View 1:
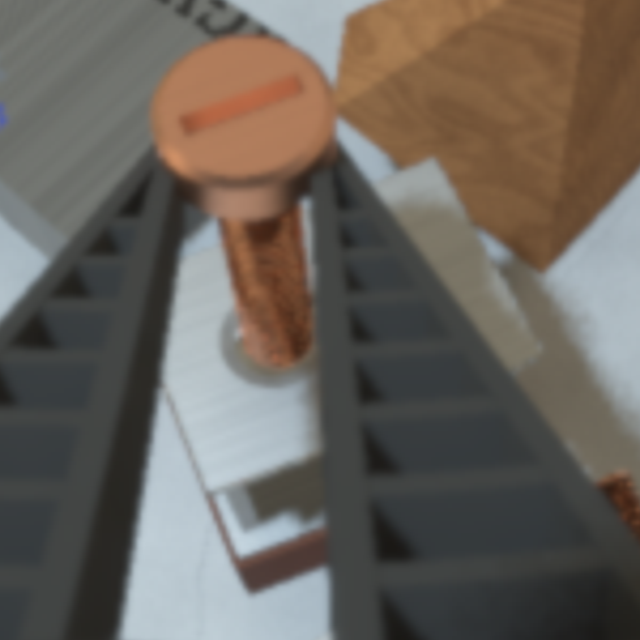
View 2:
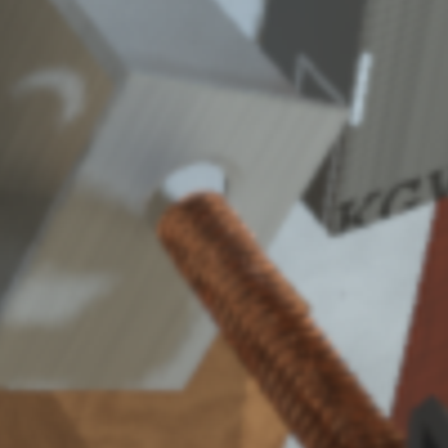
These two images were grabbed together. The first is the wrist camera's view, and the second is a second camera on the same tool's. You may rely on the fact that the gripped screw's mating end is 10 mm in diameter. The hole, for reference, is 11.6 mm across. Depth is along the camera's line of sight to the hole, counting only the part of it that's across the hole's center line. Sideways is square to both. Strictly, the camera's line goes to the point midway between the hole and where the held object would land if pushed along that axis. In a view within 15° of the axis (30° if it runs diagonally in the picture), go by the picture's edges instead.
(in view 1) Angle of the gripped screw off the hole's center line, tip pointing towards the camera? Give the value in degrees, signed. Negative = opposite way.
0

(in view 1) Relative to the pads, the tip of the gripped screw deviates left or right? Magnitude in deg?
2 degrees right

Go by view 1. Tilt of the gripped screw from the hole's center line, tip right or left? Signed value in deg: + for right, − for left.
-2
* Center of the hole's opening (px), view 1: (274, 337)
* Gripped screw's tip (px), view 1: (279, 337)
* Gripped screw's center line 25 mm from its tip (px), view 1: (266, 259)
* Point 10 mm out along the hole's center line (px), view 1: (267, 309)
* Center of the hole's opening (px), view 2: (190, 204)
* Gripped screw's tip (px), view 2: (190, 218)
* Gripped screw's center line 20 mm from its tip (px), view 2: (270, 331)
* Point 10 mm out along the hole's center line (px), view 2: (229, 256)
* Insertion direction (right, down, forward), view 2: [-0.52, -0.51, 0.68]
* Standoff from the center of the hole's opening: 2.4 mm
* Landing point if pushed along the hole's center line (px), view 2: (181, 206)
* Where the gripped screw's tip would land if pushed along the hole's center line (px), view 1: (280, 344)
